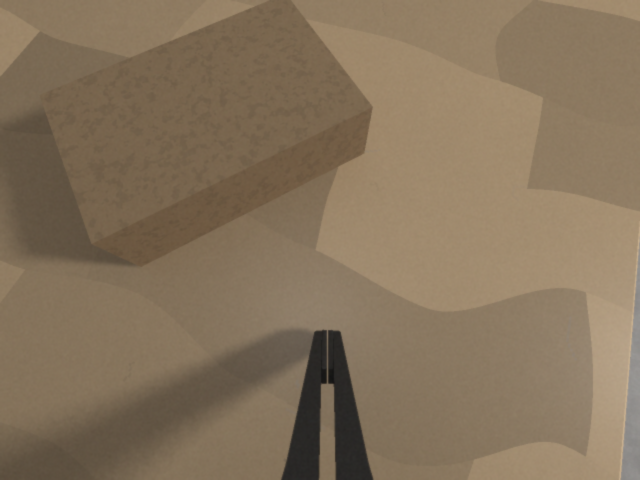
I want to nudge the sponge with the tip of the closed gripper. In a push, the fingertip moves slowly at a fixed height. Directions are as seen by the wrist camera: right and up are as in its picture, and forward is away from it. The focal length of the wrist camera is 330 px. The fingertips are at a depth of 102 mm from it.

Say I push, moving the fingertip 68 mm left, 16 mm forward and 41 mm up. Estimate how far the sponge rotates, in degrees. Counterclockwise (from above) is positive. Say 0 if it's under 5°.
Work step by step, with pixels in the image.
The push goes from [327, 337] to [135, 210].
In the image, it goes mostly left.
The center of mass is at [215, 126]. Projected to the push's height, it's at [222, 141].
The push's line passes below the center of mass.
Pushing left, below the center of mass, turns it clockwise.
Answer: -20

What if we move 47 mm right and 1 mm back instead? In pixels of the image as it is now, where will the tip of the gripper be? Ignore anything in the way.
[480, 338]
